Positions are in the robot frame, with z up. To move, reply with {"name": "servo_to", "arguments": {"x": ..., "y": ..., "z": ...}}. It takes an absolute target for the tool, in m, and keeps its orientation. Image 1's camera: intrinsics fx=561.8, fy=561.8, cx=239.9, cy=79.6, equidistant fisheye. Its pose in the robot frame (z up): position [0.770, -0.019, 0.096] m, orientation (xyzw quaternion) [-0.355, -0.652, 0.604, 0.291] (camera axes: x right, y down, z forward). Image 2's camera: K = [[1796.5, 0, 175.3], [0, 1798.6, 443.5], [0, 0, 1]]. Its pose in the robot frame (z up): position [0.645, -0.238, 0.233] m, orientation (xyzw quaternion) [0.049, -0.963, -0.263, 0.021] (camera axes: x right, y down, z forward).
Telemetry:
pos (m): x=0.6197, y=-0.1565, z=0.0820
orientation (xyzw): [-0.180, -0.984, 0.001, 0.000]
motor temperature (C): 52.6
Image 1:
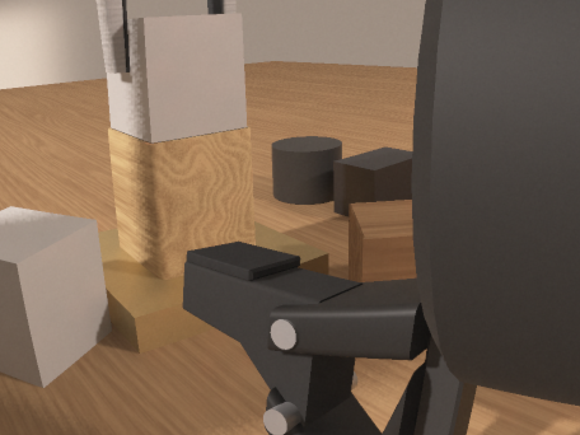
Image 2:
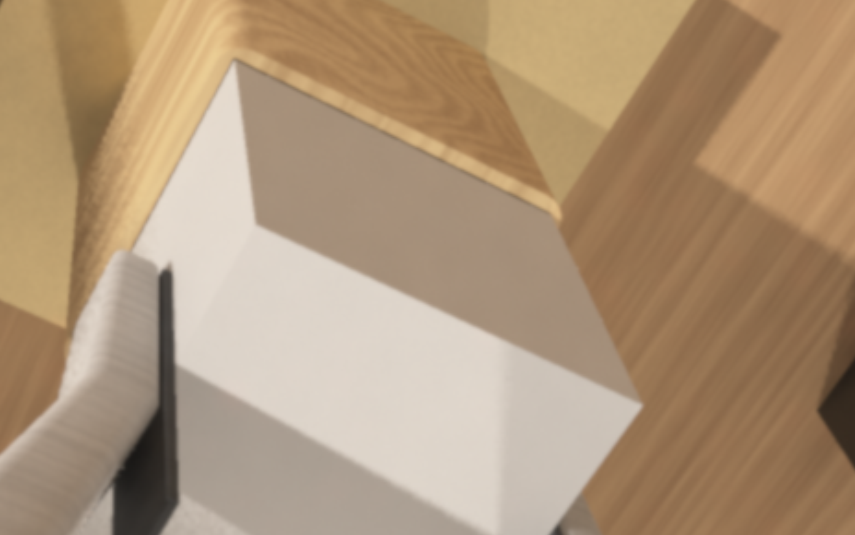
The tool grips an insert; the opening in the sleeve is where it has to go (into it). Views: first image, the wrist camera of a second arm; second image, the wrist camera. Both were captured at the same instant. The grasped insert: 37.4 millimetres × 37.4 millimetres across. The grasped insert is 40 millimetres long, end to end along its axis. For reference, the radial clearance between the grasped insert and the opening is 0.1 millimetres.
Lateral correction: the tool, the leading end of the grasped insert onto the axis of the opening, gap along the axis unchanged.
{"name": "servo_to", "arguments": {"x": 0.6197, "y": -0.1565, "z": 0.0820}}

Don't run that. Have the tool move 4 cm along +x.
{"name": "servo_to", "arguments": {"x": 0.6597, "y": -0.1565, "z": 0.0820}}
